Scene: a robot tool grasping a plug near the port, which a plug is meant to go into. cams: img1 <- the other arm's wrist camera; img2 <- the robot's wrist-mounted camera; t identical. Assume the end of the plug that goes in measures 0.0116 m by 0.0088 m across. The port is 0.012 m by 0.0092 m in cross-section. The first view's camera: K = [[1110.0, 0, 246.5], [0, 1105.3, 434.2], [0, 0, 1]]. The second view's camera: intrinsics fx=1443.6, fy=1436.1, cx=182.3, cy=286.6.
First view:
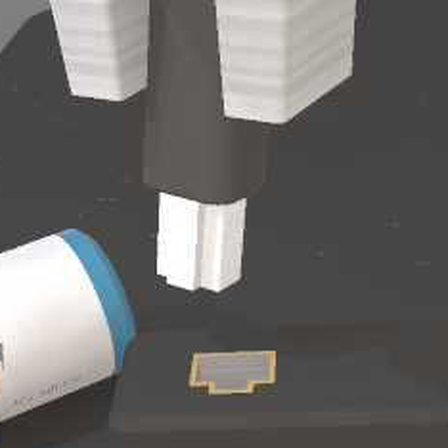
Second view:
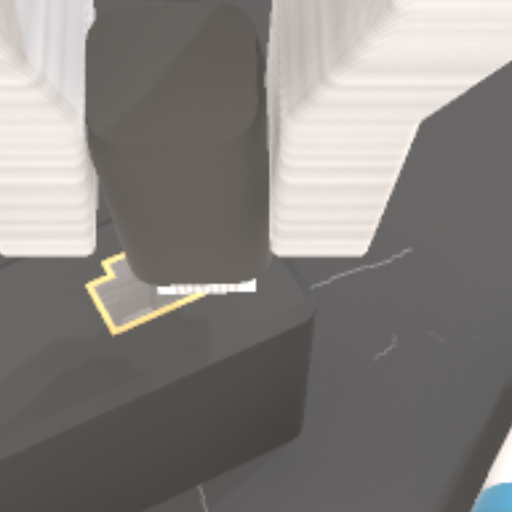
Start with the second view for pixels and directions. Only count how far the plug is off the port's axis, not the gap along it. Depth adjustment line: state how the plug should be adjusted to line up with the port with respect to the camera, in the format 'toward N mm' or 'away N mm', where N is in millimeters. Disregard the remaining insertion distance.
away 5.1 mm

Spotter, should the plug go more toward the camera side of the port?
No

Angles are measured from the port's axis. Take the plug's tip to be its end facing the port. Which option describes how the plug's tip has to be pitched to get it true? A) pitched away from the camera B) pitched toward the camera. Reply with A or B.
B

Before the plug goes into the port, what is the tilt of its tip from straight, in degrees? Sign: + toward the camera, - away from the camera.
-13.6°

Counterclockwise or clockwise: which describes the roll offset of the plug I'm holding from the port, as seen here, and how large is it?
Clockwise, 26.7°.

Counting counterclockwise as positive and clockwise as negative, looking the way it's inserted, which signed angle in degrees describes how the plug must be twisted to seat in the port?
26.7°
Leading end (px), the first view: (198, 277)
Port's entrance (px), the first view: (233, 368)
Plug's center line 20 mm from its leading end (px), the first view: (205, 155)
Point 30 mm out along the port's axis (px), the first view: (212, 204)
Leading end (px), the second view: (207, 267)
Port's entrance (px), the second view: (146, 289)
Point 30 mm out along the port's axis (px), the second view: (134, 149)
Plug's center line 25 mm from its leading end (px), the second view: (193, 191)
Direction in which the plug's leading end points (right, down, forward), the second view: [0.08, 0.30, 0.95]
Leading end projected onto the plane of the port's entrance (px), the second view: (208, 320)
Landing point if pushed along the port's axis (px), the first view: (207, 341)

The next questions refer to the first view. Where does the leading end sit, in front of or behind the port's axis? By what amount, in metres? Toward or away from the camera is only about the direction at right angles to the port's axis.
0.0085 m behind

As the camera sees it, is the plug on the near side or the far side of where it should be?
the far side
